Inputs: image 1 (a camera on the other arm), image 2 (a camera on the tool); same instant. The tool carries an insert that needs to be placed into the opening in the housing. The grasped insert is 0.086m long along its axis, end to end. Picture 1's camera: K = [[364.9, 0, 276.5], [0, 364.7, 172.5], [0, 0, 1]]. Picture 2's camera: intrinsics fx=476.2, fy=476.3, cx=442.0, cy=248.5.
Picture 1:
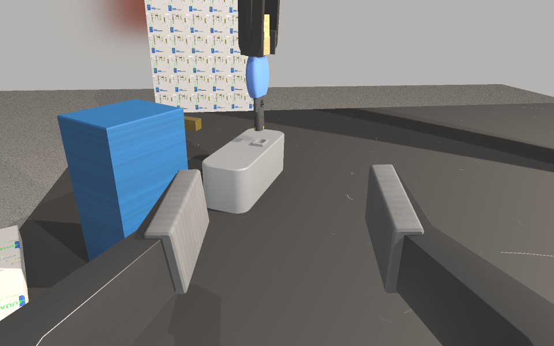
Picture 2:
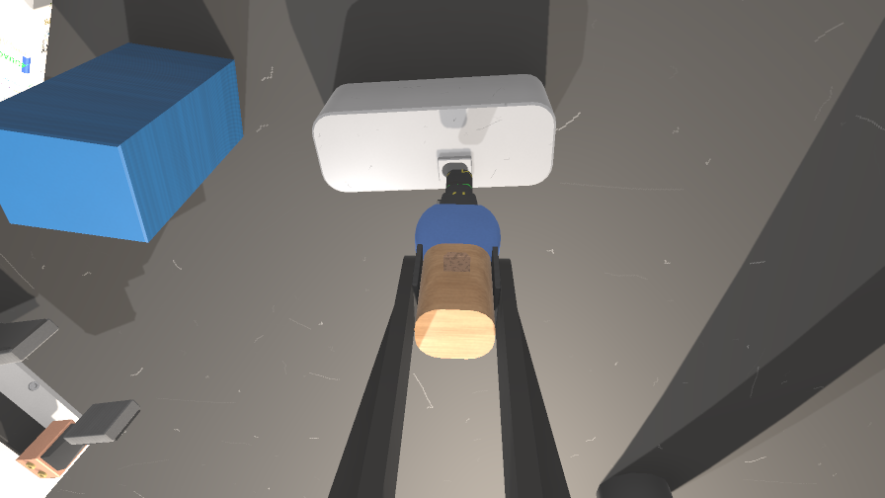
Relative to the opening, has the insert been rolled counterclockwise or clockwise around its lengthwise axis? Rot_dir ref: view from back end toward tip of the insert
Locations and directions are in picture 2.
clockwise
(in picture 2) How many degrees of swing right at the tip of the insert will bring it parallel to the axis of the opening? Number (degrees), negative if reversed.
0
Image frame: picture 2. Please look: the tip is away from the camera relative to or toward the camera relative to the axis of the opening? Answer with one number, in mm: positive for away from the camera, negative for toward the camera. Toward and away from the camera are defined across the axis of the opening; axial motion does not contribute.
-2.1
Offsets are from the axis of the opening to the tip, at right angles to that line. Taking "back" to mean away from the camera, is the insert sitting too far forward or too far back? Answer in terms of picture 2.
too far forward
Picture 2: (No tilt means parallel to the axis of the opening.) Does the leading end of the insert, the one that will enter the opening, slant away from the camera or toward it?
away
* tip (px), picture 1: (259, 129)
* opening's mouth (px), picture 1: (260, 140)
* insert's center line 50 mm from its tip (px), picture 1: (257, 66)
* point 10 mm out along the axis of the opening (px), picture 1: (260, 129)
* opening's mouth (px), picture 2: (455, 170)
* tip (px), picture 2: (459, 176)
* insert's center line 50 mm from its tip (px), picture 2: (457, 250)
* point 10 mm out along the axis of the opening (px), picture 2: (454, 182)
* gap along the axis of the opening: 8.8 mm
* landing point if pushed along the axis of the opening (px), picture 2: (459, 166)
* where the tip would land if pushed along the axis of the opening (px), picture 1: (259, 139)
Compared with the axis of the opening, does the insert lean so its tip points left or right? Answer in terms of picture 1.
right
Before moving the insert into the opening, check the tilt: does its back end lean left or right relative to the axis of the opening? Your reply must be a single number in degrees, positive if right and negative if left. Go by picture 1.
-2
